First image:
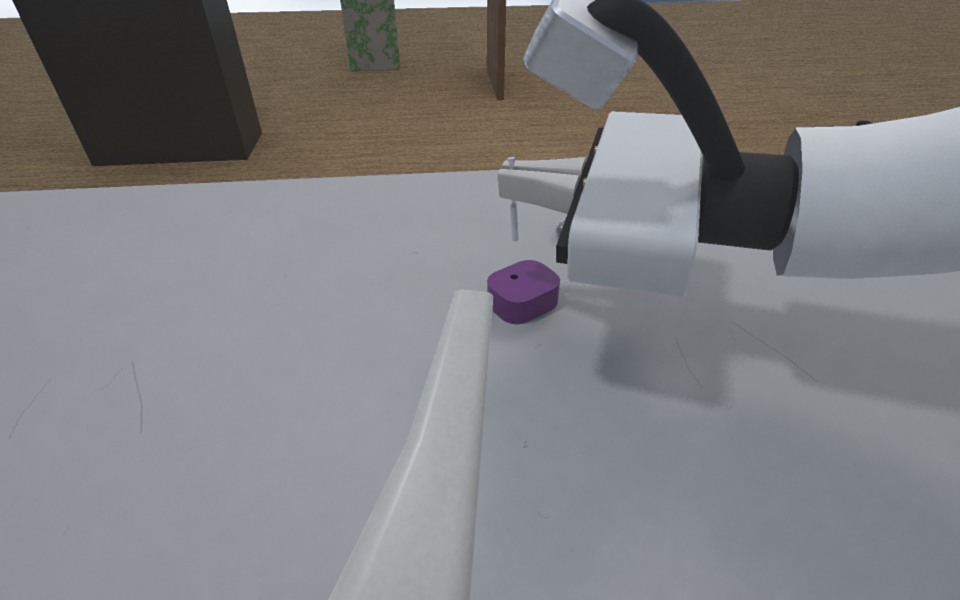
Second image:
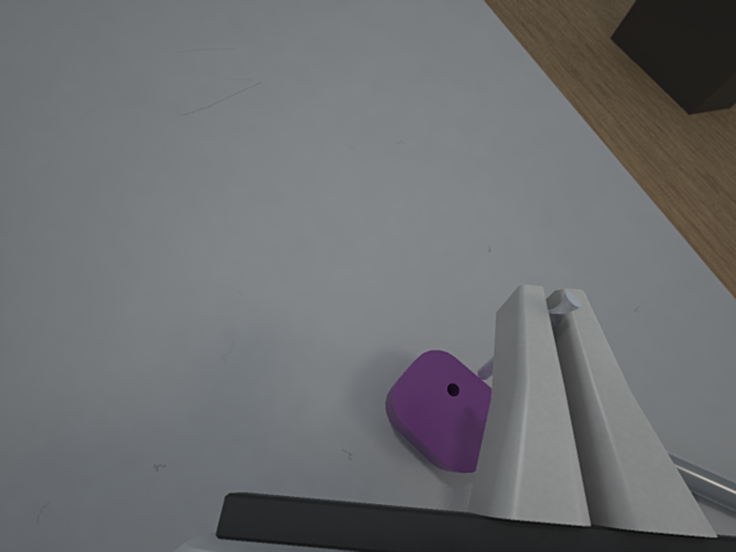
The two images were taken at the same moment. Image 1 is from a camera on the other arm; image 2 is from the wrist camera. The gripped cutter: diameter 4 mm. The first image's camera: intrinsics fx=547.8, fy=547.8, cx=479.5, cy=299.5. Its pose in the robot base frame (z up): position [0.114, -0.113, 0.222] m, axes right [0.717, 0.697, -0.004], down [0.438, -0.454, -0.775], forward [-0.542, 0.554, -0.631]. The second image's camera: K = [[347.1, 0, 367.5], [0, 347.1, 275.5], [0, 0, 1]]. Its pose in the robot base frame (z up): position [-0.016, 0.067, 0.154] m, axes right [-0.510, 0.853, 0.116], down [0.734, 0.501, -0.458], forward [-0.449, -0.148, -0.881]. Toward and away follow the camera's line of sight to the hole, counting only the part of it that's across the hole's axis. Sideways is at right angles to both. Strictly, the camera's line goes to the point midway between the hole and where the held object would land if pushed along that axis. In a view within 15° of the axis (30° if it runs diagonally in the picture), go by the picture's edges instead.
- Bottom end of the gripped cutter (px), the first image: (515, 239)
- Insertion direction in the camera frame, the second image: [-0.12, 0.46, 0.88]
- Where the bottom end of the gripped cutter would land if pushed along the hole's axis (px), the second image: (455, 388)
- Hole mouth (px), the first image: (514, 276)
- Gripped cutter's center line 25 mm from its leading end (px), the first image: (513, 203)
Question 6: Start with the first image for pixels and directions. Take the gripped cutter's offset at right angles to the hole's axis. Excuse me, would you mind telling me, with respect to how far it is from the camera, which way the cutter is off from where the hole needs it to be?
Too far from the camera
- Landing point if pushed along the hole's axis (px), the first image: (513, 275)
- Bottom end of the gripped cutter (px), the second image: (483, 374)
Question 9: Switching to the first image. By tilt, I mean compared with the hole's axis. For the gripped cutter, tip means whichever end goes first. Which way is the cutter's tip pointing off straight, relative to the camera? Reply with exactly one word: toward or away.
away
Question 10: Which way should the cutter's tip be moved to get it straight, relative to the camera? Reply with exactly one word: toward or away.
toward
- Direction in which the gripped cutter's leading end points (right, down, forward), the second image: [-0.05, 0.52, 0.85]
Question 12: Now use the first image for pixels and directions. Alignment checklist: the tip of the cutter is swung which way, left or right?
right
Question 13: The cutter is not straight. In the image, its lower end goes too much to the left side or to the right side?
right
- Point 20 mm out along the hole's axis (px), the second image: (472, 380)
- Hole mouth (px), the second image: (453, 389)
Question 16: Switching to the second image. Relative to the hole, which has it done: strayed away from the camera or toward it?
away
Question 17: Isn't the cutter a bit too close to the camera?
No
